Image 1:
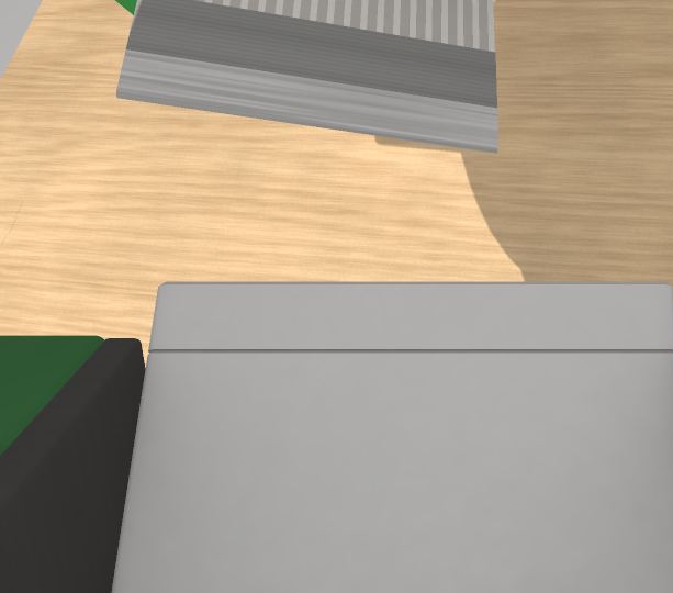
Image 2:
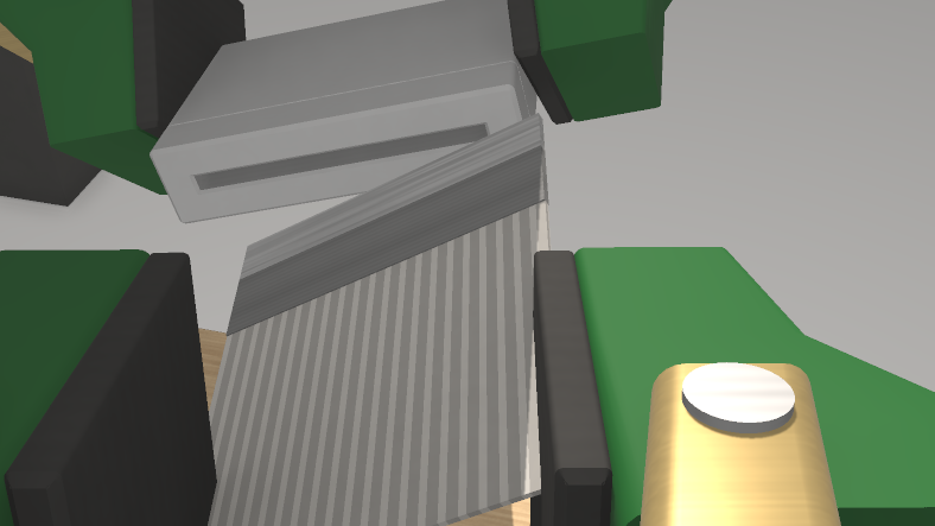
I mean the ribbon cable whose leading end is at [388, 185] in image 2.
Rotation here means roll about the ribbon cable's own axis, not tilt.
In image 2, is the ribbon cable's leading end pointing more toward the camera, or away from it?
Away

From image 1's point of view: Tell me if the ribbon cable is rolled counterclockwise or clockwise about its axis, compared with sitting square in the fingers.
Clockwise

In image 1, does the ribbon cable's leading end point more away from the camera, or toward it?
Toward

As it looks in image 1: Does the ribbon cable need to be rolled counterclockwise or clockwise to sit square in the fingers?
Counterclockwise

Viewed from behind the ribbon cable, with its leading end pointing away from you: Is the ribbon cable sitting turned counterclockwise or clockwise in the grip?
Counterclockwise
